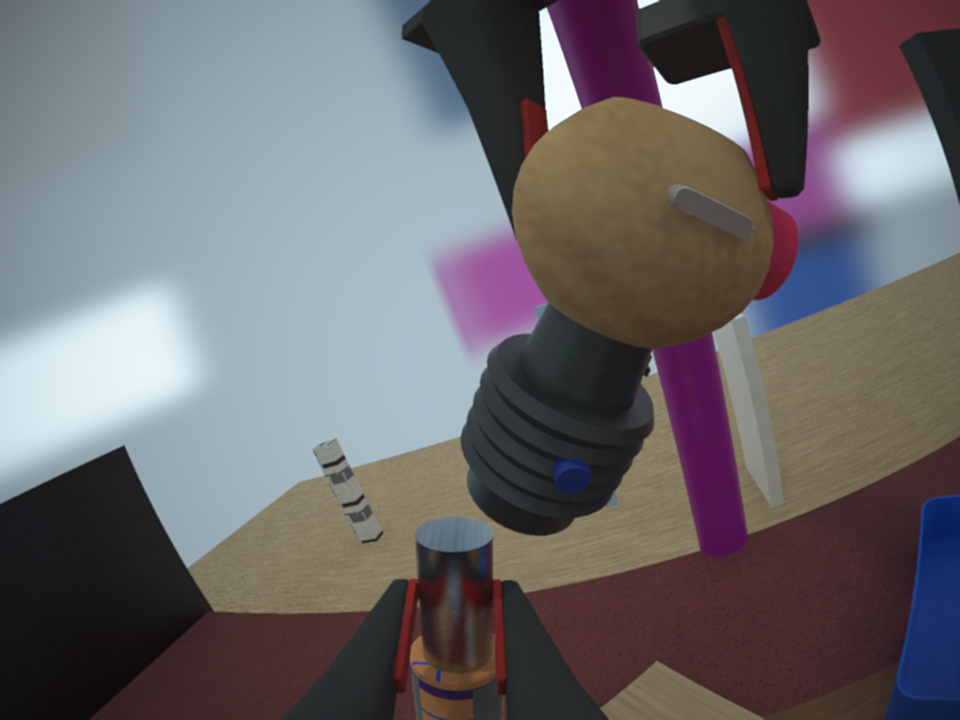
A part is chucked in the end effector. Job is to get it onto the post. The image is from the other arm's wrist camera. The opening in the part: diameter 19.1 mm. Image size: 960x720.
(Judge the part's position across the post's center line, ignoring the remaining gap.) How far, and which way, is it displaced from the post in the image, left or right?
14.8 mm right
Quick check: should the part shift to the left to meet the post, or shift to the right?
It should shift to the left.
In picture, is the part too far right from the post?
Yes
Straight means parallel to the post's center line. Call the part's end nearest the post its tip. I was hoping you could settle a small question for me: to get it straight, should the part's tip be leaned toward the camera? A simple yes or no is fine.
Yes
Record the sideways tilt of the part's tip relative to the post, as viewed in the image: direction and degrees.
Left, 17°
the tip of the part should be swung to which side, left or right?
right
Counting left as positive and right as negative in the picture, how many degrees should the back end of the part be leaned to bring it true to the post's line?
17°
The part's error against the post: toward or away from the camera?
Toward
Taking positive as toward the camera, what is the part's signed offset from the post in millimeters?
+5.1 mm
